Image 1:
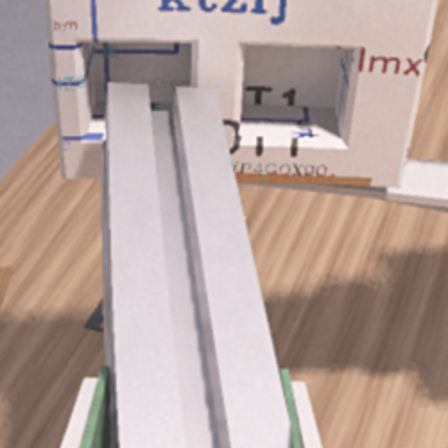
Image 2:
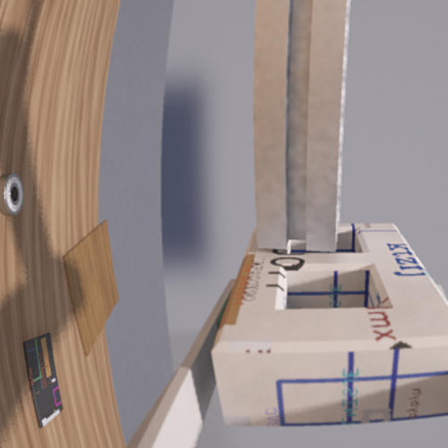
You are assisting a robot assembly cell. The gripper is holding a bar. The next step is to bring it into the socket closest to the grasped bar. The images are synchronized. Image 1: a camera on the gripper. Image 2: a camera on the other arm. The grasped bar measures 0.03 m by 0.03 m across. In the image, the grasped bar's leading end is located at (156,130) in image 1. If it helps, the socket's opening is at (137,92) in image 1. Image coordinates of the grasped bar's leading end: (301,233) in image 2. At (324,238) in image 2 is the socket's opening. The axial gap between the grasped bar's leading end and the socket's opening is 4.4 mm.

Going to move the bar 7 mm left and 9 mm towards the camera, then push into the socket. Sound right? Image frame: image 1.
No. Tilt the bar's rear end 7° left, pivoting on its tip. Turn it 7° counterclockwise, as seen from its rear end. Then make that move, and slide it straight in.

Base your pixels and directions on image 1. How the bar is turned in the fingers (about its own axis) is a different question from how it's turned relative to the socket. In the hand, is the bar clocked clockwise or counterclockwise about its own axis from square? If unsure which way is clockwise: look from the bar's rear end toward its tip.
Clockwise
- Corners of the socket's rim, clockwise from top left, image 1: (80,44), (191,46), (190,138), (87,136)
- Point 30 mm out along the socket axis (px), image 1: (127,152)
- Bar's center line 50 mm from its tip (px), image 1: (168,244)
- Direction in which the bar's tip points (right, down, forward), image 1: [-0.14, -0.68, 0.72]
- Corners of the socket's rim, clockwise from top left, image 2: (289,228), (355,228), (364,251), (287,251)
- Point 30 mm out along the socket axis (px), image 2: (325,169)
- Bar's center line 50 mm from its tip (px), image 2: (302,111)
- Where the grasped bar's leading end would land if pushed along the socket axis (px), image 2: (301,243)
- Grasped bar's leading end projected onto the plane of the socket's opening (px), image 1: (157,122)

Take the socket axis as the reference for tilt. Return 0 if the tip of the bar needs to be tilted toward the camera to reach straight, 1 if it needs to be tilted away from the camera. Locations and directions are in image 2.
0

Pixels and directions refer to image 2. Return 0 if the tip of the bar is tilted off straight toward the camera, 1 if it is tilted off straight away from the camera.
1
